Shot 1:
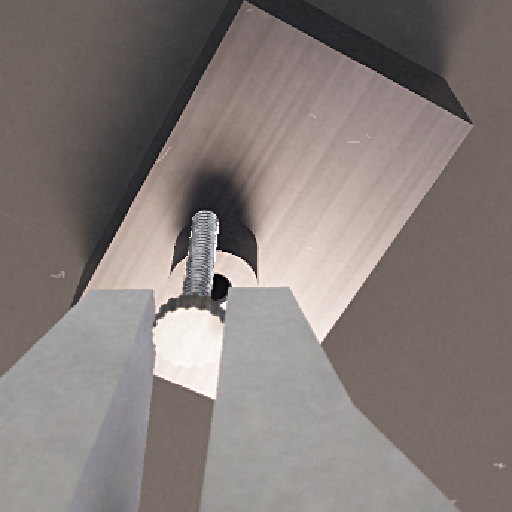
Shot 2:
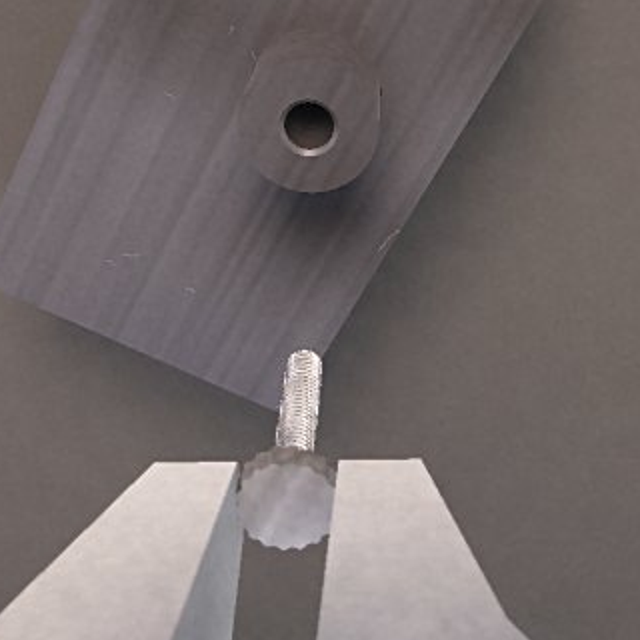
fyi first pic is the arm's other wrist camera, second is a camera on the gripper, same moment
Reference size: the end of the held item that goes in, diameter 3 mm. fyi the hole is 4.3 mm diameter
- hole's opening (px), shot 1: (213, 289)
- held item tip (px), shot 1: (205, 220)
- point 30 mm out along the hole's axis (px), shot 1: (198, 455)
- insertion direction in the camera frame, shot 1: [-0.03, -0.41, 0.91]
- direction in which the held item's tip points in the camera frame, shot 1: [-0.02, -0.47, 0.88]
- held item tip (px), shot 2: (304, 364)
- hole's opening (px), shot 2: (308, 128)
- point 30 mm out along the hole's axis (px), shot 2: (276, 297)
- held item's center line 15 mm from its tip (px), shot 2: (292, 465)
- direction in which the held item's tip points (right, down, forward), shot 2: [-0.04, -0.42, 0.91]
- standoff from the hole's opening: 11.4 mm
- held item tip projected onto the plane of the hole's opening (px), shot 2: (313, 298)
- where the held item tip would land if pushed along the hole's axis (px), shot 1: (211, 176)
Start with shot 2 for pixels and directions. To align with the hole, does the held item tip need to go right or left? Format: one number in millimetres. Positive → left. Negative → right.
2.7
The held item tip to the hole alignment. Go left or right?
left
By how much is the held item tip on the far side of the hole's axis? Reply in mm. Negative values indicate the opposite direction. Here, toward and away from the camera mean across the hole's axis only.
16.6
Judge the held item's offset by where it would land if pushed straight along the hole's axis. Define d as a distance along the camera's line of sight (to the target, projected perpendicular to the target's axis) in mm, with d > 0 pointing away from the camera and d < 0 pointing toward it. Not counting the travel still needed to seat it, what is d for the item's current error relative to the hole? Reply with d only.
16.6
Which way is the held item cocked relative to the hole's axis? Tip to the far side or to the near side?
far side
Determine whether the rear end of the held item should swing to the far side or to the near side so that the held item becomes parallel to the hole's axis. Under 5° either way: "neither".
neither
